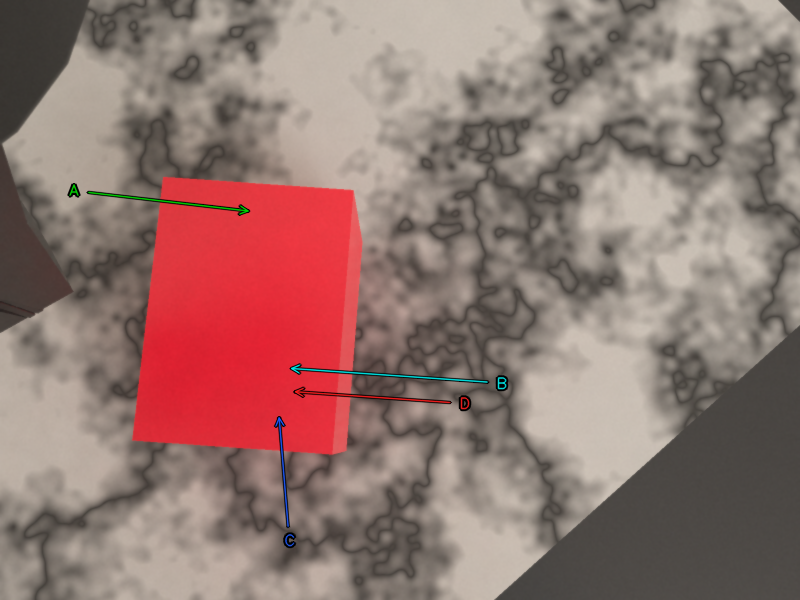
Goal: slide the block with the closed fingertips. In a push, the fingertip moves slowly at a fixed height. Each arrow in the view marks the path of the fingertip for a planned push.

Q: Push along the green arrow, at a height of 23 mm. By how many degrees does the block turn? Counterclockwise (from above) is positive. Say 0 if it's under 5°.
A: -26
